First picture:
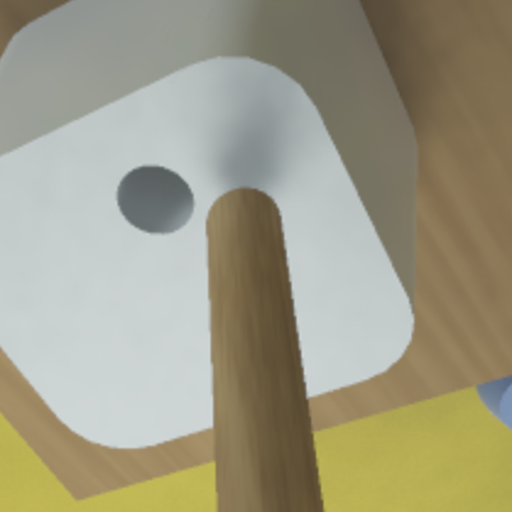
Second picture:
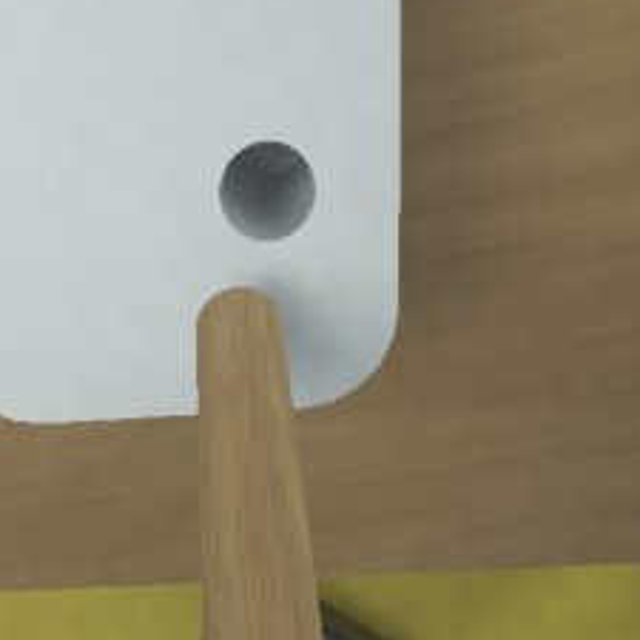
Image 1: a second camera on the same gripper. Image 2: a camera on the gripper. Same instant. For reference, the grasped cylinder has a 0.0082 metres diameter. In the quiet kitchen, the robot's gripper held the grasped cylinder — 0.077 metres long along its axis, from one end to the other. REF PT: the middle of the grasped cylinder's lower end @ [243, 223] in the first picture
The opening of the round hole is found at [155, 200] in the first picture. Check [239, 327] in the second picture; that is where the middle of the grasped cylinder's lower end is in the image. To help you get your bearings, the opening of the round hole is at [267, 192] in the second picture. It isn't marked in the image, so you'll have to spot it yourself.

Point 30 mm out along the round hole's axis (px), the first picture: [106, 375]
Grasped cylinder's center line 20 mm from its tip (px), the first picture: [252, 321]
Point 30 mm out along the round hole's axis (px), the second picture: [265, 274]
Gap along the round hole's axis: 6.7 mm
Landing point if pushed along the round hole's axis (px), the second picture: [240, 308]
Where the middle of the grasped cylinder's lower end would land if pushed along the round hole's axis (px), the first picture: [250, 188]
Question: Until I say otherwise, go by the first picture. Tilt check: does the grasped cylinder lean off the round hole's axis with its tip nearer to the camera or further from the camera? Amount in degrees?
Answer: 9 degrees further
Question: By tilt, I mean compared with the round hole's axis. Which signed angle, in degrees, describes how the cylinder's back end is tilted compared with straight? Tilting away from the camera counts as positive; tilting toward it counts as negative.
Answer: -9°
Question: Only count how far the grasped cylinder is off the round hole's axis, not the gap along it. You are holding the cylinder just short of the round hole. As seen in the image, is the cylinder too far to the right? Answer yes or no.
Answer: Yes
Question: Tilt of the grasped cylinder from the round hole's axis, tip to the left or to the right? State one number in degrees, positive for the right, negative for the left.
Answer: -7
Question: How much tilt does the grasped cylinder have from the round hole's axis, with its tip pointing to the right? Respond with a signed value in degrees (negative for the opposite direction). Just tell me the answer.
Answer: -7
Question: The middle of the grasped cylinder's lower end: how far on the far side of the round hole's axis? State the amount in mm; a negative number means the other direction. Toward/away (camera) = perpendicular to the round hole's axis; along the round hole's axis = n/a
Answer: -4.5
